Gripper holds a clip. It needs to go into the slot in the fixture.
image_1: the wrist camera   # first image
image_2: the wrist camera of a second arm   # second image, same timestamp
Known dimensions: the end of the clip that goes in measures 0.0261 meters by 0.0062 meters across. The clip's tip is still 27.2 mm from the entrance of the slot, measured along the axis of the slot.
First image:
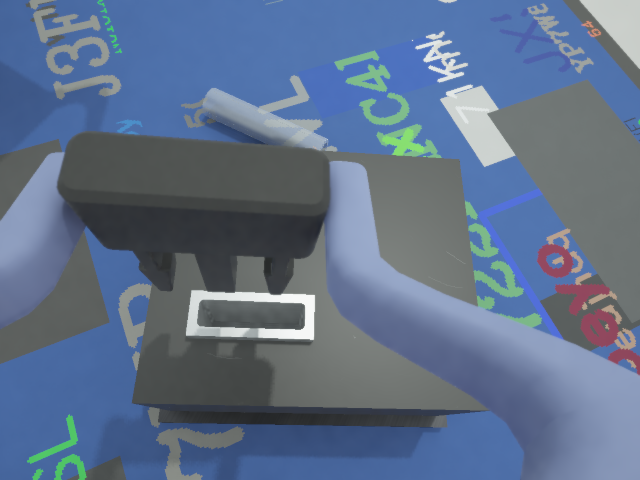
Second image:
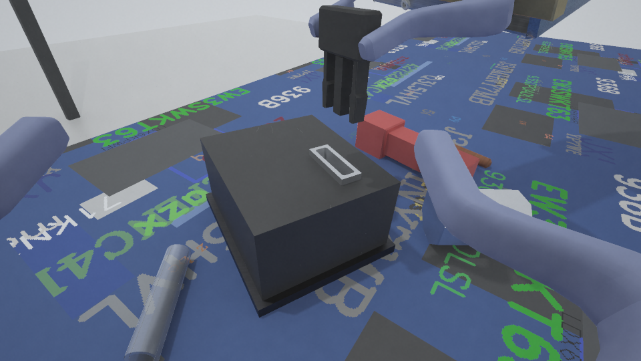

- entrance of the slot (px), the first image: (252, 314)
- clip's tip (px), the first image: (222, 277)
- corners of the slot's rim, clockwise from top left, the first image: (199, 299), (305, 303), (304, 330), (196, 326)
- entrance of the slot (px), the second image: (334, 160)
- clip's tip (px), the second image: (342, 113)
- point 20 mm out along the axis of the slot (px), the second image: (336, 124)
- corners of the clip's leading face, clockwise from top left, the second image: (322, 106), (333, 104), (364, 121), (352, 123)
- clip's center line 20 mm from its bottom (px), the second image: (345, 66)
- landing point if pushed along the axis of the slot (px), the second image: (337, 164)
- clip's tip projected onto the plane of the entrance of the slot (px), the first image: (234, 311)
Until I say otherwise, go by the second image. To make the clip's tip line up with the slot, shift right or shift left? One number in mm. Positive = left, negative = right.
2.1
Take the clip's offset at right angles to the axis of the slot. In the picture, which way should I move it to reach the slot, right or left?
left
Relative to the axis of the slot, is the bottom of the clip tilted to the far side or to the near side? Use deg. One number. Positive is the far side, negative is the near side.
-2.5
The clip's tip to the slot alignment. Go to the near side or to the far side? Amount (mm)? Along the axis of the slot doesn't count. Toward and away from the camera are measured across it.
3.9 mm to the far side
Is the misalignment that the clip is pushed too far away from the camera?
No
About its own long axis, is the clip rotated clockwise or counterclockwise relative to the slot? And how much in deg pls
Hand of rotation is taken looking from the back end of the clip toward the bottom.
0.8 deg counterclockwise
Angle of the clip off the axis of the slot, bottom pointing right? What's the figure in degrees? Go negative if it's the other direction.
1.2
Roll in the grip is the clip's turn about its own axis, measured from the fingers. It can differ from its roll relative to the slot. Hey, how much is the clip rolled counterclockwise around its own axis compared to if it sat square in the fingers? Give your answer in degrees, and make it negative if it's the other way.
0.0
